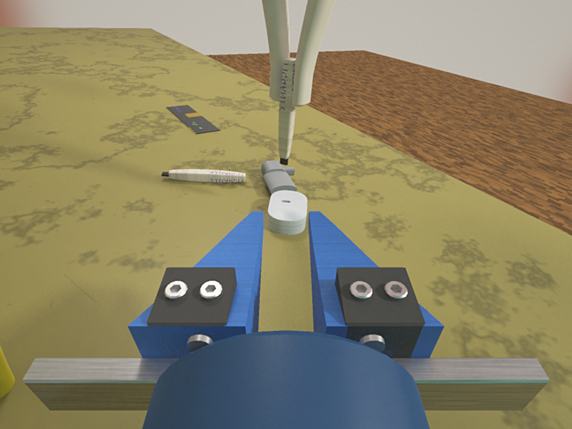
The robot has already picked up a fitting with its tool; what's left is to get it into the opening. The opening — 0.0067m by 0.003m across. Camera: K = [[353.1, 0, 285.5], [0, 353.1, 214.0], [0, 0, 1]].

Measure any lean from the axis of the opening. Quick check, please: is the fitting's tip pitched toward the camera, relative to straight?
No
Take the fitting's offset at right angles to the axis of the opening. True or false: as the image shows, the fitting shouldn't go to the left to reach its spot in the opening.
True
